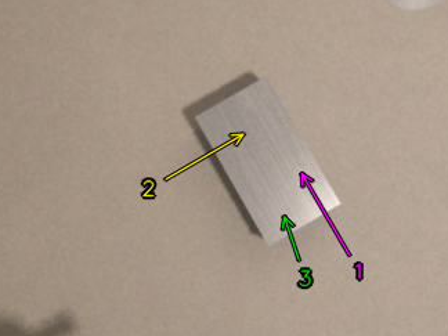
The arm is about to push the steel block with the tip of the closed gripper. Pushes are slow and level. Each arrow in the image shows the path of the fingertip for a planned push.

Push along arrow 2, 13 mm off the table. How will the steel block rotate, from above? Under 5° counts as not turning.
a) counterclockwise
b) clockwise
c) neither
b
